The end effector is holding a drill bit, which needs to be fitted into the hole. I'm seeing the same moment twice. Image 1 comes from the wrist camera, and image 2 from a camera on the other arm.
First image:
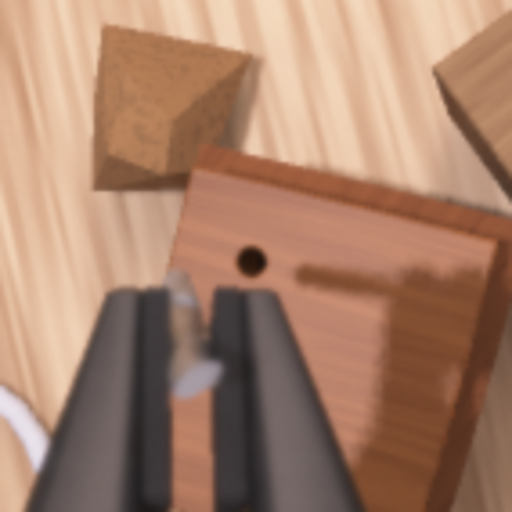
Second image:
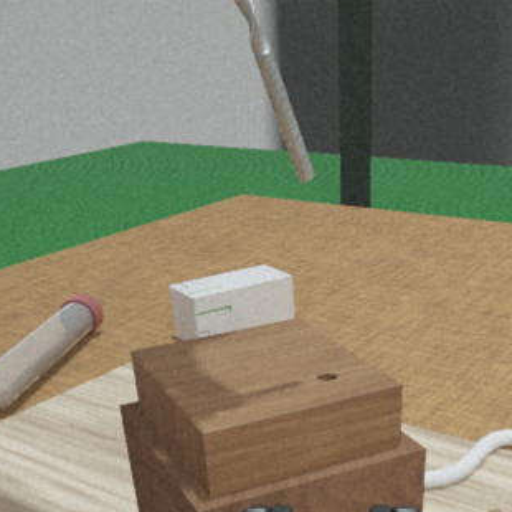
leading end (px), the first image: x=177, y=283
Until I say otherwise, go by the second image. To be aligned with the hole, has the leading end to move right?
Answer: yes
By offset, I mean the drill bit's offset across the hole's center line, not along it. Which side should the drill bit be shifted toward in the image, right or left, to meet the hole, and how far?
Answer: Right, 3 mm
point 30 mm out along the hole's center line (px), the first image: x=198, y=260
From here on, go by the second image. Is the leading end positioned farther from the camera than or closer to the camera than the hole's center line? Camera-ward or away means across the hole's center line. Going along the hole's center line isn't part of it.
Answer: farther
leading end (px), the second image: x=307, y=178
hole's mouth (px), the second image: x=326, y=376
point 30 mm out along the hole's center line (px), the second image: x=323, y=251
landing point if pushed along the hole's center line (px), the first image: x=261, y=280
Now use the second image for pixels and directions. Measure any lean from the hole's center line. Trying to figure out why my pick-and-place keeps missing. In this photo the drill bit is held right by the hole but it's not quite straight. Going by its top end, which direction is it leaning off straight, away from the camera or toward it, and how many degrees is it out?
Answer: Toward the camera, 8°
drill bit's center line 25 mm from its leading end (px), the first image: x=183, y=312
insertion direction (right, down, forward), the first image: [0.31, -0.04, 0.95]
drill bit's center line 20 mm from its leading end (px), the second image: x=272, y=81
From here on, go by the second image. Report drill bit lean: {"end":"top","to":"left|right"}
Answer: {"end":"top","to":"left"}
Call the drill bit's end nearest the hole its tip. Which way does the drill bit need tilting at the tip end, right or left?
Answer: Left
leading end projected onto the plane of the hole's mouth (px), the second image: x=313, y=374
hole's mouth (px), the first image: x=251, y=262
